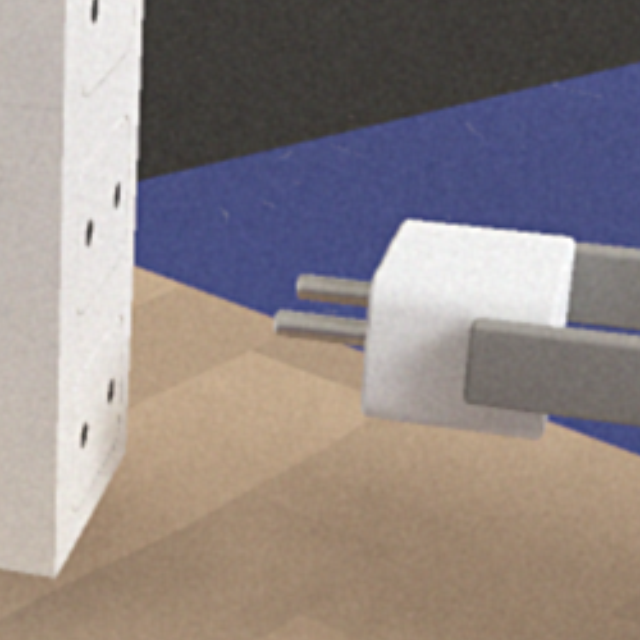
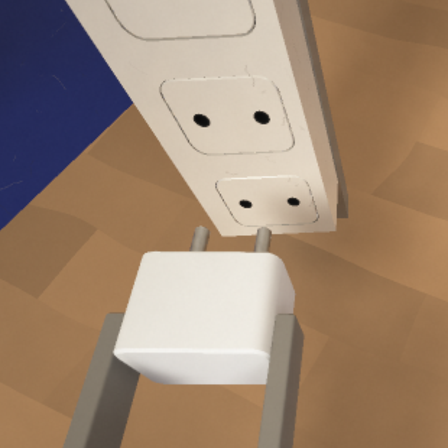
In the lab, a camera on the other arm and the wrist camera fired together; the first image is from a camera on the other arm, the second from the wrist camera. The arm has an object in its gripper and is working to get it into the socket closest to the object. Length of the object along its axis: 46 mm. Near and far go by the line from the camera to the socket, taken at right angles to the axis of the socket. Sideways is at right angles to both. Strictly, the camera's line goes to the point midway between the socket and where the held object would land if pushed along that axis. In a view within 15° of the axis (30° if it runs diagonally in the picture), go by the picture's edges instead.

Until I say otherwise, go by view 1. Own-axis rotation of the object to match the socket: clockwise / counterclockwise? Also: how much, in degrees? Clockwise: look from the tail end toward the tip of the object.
Counterclockwise, 3 deg

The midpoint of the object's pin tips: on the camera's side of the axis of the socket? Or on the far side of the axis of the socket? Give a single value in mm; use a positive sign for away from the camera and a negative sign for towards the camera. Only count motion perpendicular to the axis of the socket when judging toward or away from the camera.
5.0

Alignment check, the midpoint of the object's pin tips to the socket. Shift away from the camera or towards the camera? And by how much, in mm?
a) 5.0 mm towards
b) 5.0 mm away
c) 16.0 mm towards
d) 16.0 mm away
a
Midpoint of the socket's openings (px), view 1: (103, 213)
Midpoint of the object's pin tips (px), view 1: (287, 304)
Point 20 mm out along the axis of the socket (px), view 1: (215, 227)
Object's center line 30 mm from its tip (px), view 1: (461, 325)
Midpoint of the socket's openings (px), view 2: (231, 119)
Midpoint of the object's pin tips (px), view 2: (234, 230)
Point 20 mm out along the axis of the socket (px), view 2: (223, 166)
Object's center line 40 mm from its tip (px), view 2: (209, 348)
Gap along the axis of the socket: 33.5 mm
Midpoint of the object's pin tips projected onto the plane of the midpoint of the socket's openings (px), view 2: (246, 150)
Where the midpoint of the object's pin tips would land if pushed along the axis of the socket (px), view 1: (101, 280)
